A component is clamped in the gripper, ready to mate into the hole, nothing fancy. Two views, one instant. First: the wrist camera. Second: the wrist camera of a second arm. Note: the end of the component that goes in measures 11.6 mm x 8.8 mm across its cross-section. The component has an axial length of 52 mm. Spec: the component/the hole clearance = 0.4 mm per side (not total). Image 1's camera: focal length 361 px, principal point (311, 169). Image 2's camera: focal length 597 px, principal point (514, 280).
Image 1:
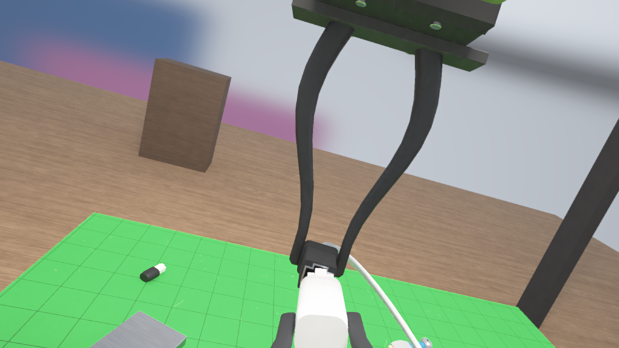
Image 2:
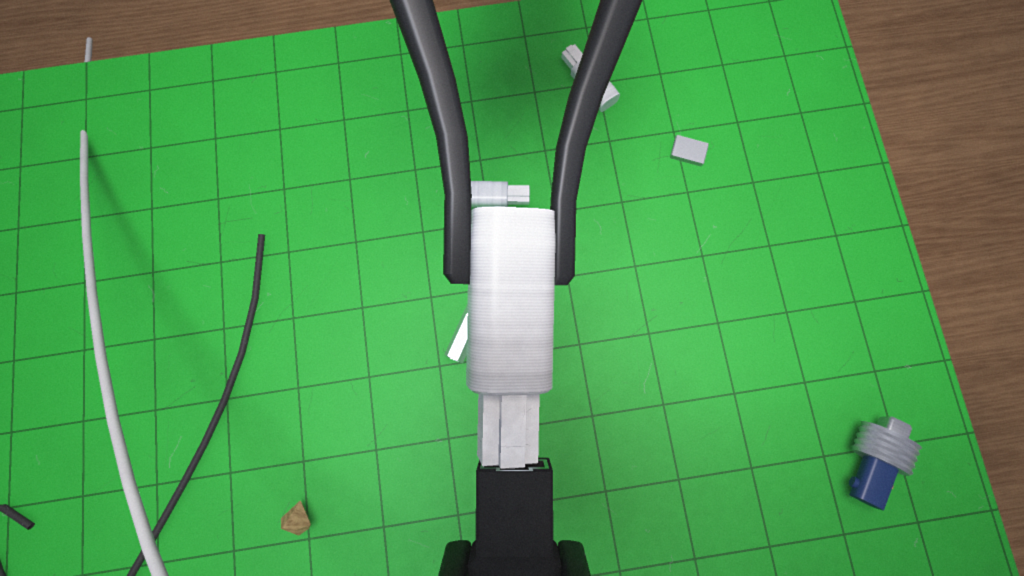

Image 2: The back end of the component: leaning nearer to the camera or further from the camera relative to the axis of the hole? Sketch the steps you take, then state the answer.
If it were straight, the component would be seen about 79° from end-on
It's seen about 72° from end-on
Its back end leans 79 - 72 = 7° nearer to the camera, so its leading end points further from the camera
So: nearer

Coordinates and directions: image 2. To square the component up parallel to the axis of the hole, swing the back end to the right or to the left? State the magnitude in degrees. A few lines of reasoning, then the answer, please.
Leading end at (507, 460)
50 mm back along its center line: (511, 220)
If it were straight, that would be at (507, 223)
The difference has a component of 4.5 px to the right
At about 4.72 px/mm, that's 4.5 / 4.72 = 1.0 mm
Its back end leans asin(1.0 / 50) = 1° that way, so its leading end points to the left
So: 1° left

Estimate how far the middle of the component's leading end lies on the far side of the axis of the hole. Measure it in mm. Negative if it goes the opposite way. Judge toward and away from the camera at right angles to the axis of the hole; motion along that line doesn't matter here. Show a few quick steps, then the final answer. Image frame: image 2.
Image 2: leading end at (507, 460), hole at (514, 464)
Image 1: leading end at (319, 280), hole at (316, 278)
Let g be the gap along the axis, d the offset away from image 2's camera, and s the offset to the right in image 2
s ≈ -1.5 mm
In image 2 it looks 0.8 mm out along the axis: 0.98 g + 0.2 d = 0.8
In image 1 it looks 0.8 mm out along the axis: 0.43 g + 0.87 d - 0.23 s = 0.8
Solving: g = 0.8 mm, d = 0.1 mm
So: +0.1

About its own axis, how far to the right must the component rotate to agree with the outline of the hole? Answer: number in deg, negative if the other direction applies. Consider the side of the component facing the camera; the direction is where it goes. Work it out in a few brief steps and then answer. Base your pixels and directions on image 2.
Across its leading end, its midline runs from (479, 461) to (534, 458)
Matched to the hole, that would run from (479, 459) to (534, 460)
So it's rolled about 12° to the right
So: -12
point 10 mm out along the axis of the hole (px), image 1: (316, 288)
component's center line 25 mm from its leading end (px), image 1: (320, 302)
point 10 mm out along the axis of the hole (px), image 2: (514, 415)
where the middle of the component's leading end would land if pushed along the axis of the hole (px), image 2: (507, 463)
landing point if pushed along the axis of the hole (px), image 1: (319, 279)
